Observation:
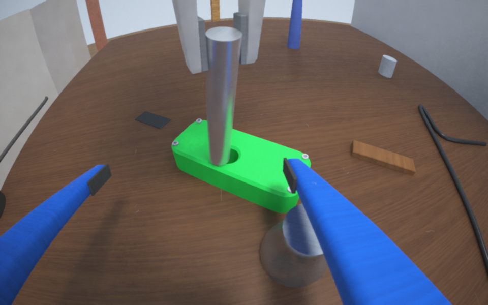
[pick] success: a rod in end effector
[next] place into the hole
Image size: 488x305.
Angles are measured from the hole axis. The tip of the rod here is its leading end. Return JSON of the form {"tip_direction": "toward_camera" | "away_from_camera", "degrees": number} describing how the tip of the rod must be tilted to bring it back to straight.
{"tip_direction": "toward_camera", "degrees": 11}
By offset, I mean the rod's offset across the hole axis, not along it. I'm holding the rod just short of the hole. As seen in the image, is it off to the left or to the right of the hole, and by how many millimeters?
To the left, 5.6 mm
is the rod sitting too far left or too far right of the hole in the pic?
too far left
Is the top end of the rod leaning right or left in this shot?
Right.
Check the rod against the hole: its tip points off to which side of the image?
Left
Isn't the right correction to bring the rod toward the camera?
No
